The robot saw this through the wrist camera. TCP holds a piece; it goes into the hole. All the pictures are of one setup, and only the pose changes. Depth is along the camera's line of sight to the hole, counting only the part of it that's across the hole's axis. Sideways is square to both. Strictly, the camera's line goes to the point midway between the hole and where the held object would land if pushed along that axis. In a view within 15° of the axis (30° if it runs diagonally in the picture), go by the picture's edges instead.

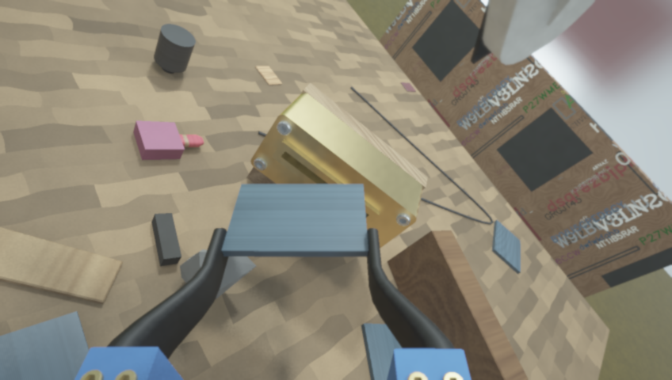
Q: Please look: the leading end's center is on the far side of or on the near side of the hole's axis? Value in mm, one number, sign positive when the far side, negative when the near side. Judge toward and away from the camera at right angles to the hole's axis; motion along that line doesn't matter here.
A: -12

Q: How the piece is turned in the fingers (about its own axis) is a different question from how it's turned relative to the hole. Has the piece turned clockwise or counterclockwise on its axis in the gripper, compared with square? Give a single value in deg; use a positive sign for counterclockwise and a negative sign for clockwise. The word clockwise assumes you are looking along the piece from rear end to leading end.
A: 0
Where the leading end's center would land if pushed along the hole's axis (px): [320, 160]

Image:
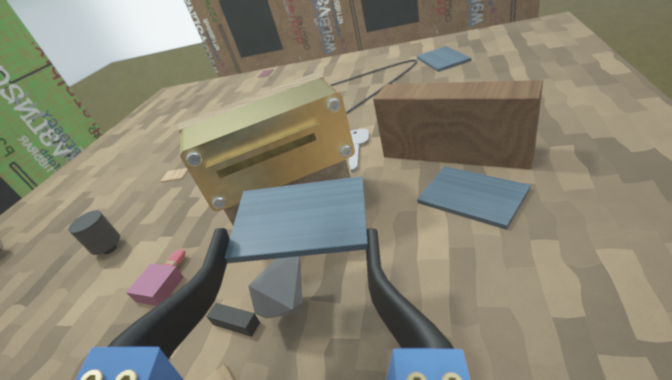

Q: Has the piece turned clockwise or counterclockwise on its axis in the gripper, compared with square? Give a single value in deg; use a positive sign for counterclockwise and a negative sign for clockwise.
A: 9
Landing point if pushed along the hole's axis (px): [283, 150]

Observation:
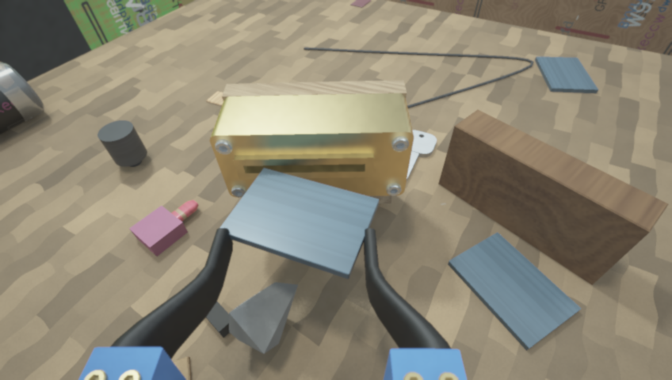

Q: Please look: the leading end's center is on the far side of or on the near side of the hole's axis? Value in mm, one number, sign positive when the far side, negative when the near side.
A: 0

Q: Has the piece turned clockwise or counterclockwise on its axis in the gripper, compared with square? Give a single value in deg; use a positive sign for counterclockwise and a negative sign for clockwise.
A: 1
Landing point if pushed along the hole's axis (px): [320, 170]

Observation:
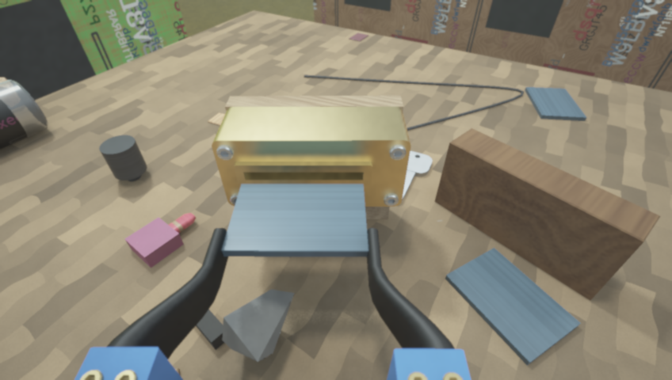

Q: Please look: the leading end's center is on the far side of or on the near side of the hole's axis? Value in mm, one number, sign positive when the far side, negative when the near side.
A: 0

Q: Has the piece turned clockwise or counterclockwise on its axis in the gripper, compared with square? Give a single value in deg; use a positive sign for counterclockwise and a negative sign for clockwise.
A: 0
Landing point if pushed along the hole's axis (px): [303, 176]
